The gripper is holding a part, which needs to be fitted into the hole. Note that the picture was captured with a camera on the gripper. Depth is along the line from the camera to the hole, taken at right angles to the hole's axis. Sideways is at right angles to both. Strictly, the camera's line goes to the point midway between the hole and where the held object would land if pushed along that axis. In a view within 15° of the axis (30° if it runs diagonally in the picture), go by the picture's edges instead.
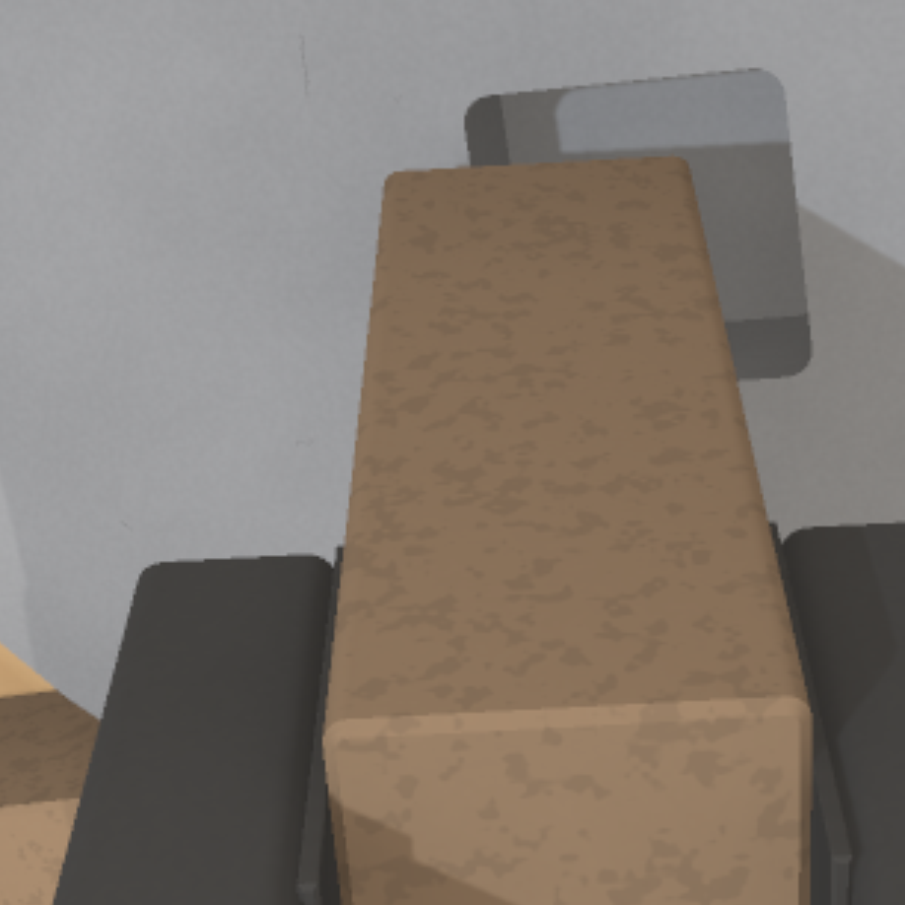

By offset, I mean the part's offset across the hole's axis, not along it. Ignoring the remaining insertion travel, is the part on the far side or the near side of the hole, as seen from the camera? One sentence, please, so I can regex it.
It is on the far side.
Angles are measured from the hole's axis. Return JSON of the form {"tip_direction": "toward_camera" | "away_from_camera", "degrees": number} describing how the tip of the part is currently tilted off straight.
{"tip_direction": "toward_camera", "degrees": 1.9}
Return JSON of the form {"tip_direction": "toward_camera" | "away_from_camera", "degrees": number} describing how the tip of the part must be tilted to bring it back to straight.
{"tip_direction": "away_from_camera", "degrees": 1.9}
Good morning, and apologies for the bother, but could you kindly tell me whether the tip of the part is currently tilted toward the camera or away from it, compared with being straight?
Toward
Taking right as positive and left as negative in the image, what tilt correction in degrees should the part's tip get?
12.3°
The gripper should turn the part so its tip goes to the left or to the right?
So the tip goes to the right.
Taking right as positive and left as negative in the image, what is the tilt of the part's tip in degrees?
-12.3°
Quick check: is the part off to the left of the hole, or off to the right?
It's off to the left.
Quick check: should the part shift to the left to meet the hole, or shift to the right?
It should shift to the right.
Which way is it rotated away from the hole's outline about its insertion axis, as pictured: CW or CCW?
CW
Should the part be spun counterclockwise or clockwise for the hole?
Counterclockwise
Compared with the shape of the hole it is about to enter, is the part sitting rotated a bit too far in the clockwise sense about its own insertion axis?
Yes
